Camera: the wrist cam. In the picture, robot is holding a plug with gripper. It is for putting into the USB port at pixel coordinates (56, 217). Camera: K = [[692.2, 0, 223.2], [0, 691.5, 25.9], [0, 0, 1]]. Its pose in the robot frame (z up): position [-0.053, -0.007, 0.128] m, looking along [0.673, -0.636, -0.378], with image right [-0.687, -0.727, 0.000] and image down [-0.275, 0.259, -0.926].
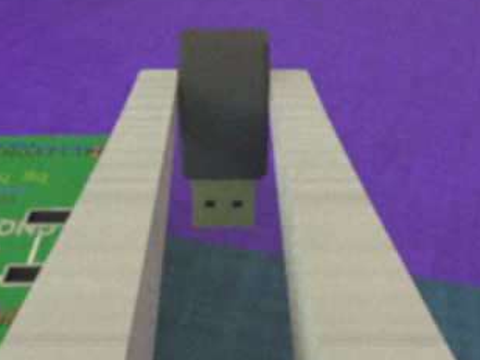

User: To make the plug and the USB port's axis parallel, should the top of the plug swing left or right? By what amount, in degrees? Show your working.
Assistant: Leading end at [223, 220]
30 mm back along its center line: [223, 86]
If it were straight, that would be at [223, 85]
The difference has a component of 0.2 px left
At about 5.45 px/mm, that's 0.2 / 5.45 = 0.0 mm
Its top leans asin(0.0 / 30) = 0° that way
So: 0°

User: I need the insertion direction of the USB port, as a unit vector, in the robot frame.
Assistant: [0.00, 0.00, -1.00]

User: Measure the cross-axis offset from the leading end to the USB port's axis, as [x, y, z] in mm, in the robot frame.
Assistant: [33.1, 18.9, 0.0]

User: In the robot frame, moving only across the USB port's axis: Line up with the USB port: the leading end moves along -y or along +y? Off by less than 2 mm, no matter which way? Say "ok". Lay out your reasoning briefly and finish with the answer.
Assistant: Move right ≈ -34.3 mm, along [-0.57, -0.82, 0.00]
Move to the far side ≈ 16.5 mm, along [0.82, -0.57, 0.00]
y: -34.3 × -0.82 + 16.5 × -0.57 = 18.7 mm
So: +y

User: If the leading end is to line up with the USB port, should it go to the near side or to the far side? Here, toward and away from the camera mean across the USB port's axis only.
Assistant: far side

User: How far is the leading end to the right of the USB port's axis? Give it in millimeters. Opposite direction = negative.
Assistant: +34.3

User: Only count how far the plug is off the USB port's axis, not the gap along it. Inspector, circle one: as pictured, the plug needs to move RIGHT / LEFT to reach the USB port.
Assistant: Left

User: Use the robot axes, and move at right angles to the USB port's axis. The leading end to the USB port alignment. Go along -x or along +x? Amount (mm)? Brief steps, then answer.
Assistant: Move right ≈ -34.3 mm, along [-0.57, -0.82, 0.00]
Move to the far side ≈ 16.5 mm, along [0.82, -0.57, 0.00]
x: -34.3 × -0.57 + 16.5 × 0.82 = 33.1 mm
So: 33.1 mm +x
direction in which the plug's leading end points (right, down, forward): [0.00, 0.92, 0.39]
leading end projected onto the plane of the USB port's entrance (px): [223, 251]
